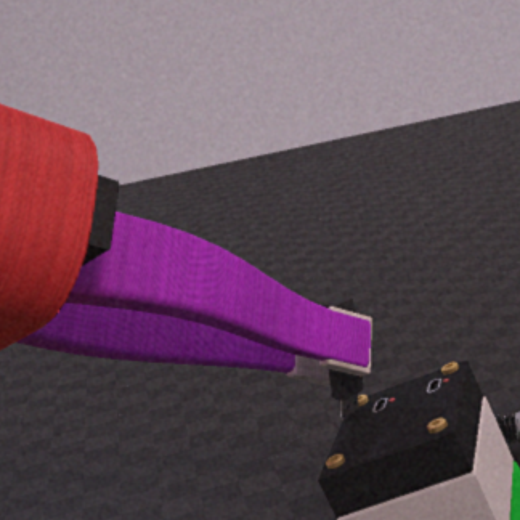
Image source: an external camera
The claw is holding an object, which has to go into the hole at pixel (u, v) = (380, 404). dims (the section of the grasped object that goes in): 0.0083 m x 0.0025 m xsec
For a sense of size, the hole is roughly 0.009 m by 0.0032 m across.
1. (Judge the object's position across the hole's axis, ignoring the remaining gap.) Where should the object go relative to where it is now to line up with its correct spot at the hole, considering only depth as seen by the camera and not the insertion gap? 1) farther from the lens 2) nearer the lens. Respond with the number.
2

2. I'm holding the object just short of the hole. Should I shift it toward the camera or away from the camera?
I should shift it toward the camera.

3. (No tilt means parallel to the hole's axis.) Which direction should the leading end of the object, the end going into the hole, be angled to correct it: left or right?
right

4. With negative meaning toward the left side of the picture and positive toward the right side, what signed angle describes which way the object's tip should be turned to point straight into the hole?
+18°

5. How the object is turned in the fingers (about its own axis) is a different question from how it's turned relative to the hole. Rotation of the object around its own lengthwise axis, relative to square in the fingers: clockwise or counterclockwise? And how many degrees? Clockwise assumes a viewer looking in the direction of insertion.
Unclear from this view: probably between 19 deg clockwise and 12 deg counterclockwise. A closer look or another angle would help.

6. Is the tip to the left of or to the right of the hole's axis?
left

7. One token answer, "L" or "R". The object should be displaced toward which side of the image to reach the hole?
R

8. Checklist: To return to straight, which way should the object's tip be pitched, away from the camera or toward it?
The tip should be pitched 8° toward the camera.

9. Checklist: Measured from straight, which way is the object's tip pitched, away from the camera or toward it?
The tip is pitched 8° away from the camera.

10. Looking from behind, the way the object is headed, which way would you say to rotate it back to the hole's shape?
Counterclockwise.

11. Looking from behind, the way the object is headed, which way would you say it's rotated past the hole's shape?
Clockwise.

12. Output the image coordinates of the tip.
(349, 412)

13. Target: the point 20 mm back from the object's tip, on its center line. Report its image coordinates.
(344, 358)

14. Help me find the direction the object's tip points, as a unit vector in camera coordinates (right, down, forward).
[0.06, 0.95, 0.32]

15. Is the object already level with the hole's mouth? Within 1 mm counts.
yes

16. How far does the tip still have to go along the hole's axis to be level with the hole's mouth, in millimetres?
1 mm

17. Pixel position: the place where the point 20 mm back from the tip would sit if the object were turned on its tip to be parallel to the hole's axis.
(325, 361)

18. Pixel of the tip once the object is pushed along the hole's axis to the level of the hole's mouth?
(351, 414)

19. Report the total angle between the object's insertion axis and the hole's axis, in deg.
19

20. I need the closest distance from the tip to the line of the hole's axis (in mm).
11
